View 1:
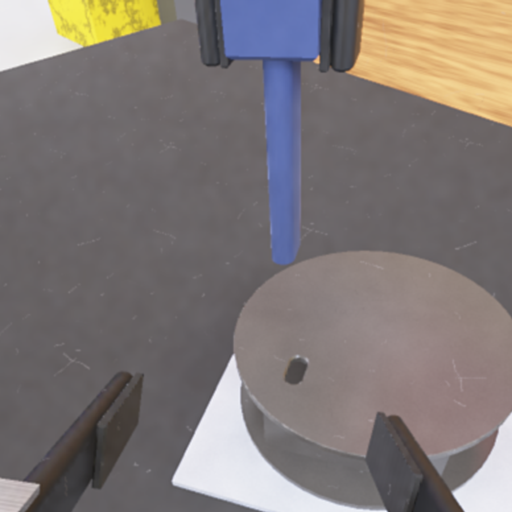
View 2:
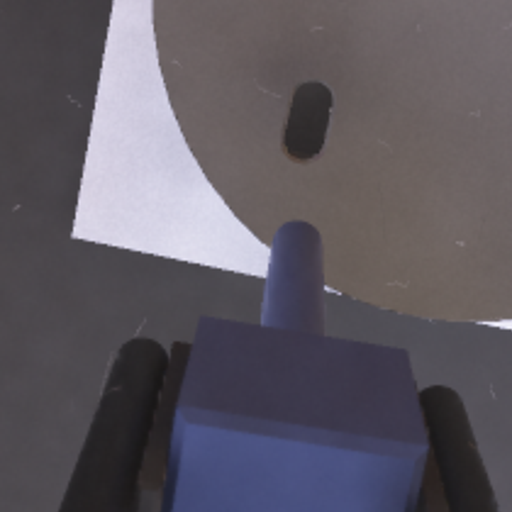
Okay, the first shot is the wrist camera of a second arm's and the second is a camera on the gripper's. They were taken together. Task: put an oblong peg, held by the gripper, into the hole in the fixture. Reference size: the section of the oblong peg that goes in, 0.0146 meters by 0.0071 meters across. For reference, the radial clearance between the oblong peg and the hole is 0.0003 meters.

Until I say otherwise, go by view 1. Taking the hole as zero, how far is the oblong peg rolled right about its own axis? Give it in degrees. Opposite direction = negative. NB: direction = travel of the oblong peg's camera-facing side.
3
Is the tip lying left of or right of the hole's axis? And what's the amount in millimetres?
3.4 mm left
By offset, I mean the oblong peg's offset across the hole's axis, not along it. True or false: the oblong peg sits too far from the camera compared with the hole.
False
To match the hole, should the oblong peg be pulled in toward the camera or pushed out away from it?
Pushed out
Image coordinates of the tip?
[286, 250]
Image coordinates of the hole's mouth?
[296, 369]
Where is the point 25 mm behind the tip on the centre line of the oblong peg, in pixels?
[284, 174]
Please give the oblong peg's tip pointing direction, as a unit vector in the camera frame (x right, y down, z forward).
[0.07, 0.68, 0.73]
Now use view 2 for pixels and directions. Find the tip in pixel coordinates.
[292, 269]
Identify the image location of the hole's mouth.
[308, 121]
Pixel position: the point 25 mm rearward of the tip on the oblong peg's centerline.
[290, 325]
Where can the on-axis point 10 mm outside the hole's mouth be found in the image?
[308, 130]
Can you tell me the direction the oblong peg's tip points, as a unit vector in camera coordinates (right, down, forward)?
[0.03, -0.27, 0.96]
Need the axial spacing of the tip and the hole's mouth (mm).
67.9
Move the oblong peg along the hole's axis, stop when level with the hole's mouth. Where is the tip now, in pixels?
[293, 172]
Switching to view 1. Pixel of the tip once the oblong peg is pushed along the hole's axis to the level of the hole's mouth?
[288, 387]
